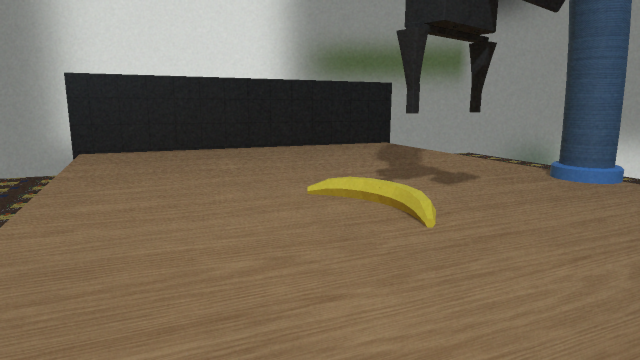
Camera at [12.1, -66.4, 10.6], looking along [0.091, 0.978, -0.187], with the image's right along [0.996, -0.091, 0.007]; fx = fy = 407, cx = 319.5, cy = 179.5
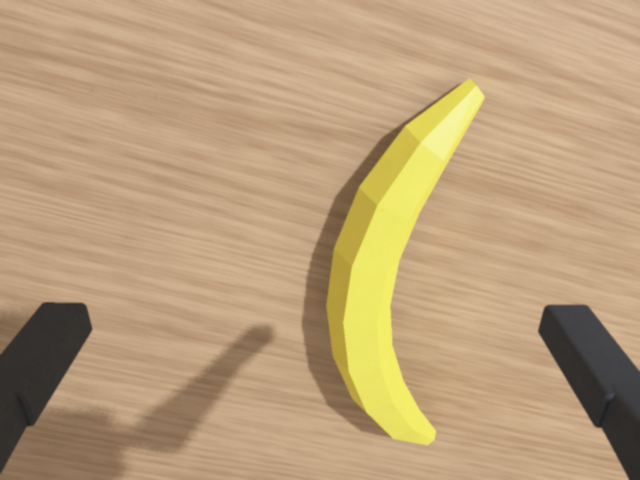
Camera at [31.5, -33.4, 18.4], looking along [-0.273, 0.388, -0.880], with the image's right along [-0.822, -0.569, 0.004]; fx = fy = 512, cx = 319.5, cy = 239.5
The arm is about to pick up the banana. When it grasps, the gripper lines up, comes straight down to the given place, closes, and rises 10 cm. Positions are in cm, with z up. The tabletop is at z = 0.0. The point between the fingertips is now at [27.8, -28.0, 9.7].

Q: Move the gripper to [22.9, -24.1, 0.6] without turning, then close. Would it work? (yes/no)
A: yes

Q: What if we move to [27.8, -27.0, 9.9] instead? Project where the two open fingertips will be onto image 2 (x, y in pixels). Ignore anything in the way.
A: [68, 353] and [508, 354]

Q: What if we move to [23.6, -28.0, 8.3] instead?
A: [266, 358] and [634, 360]

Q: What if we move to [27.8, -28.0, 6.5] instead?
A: [138, 242] and [493, 244]
